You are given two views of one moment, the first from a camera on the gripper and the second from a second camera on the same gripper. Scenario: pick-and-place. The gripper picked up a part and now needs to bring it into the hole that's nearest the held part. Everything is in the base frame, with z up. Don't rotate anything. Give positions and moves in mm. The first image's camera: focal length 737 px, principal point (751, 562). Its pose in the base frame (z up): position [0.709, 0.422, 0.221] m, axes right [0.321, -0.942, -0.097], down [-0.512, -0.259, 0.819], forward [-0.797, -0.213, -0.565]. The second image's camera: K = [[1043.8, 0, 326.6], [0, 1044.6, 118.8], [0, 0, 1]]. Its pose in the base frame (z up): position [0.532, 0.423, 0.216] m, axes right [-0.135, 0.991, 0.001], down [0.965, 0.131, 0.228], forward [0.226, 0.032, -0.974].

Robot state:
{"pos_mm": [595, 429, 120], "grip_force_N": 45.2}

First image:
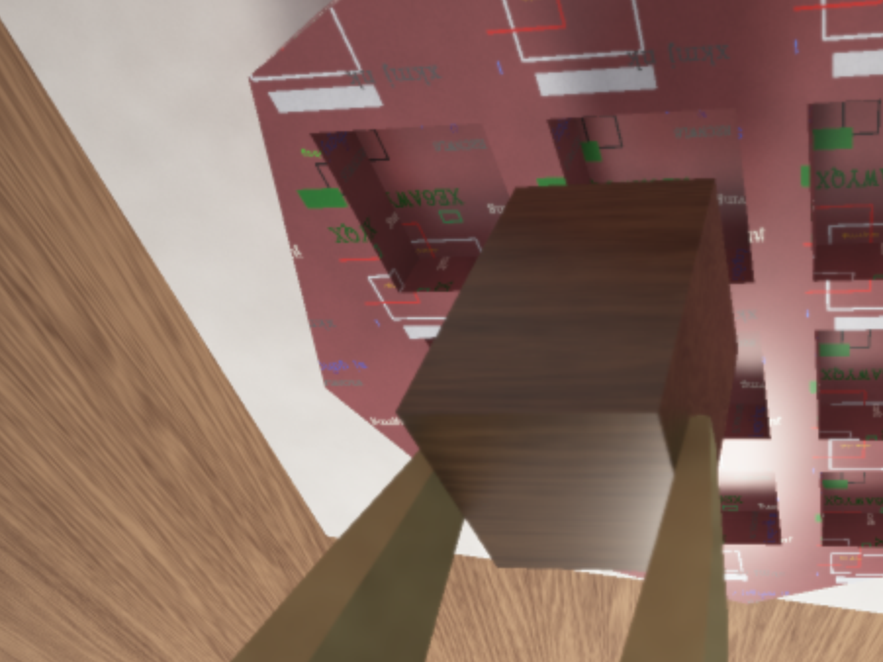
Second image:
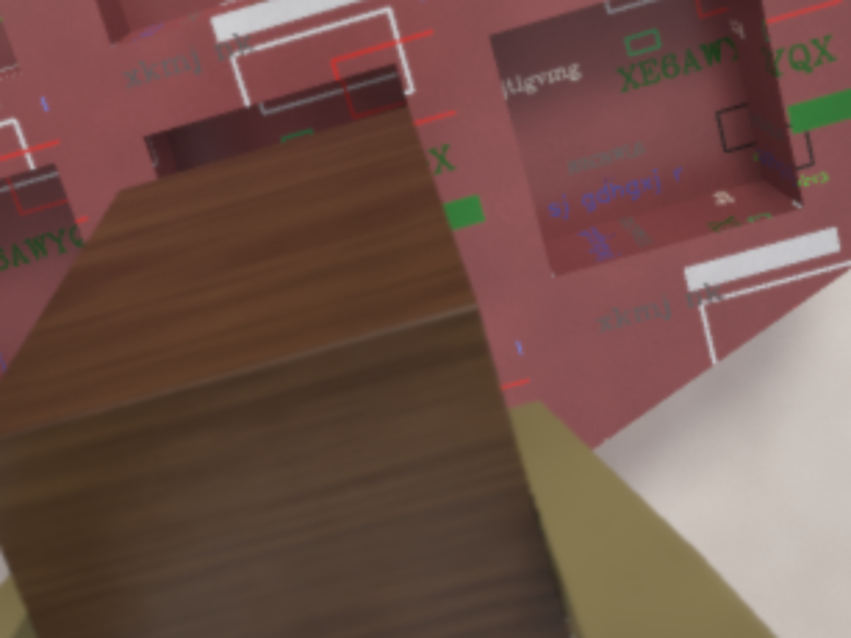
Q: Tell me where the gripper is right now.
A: [595, 429, 120]
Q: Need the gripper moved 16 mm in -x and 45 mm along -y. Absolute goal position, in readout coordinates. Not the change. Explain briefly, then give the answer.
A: Now at [595, 429, 120]
Move by [-16, -45, 0]
x: 595 - 16 = 579
y: 429 - 45 = 384
z: 120 + 0 = 120
=> [579, 384, 120]
